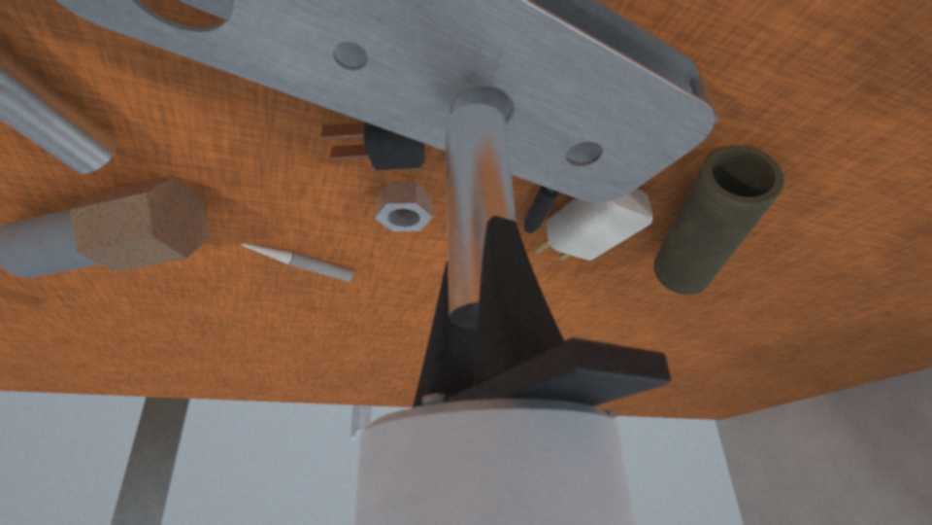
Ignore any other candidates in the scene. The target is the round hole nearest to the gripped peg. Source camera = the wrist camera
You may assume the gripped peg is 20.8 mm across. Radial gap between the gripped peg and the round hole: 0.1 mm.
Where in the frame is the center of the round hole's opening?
[482, 111]

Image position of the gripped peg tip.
[475, 127]

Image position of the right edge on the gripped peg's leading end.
[505, 124]

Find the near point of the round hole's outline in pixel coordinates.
[480, 88]

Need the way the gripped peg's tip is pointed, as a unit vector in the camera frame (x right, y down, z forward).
[-0.04, -0.88, 0.48]

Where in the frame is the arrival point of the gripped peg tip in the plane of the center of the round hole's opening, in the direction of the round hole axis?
[474, 105]

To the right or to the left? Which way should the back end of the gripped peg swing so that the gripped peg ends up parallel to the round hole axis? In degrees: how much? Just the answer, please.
0.1° left

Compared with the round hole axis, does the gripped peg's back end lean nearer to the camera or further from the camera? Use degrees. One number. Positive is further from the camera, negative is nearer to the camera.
-0.3

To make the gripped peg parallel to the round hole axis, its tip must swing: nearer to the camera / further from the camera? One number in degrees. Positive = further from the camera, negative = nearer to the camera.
-0.3

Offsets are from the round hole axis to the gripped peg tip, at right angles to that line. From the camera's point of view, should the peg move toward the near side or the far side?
Toward the far side.

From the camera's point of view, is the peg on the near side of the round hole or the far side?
The near side.
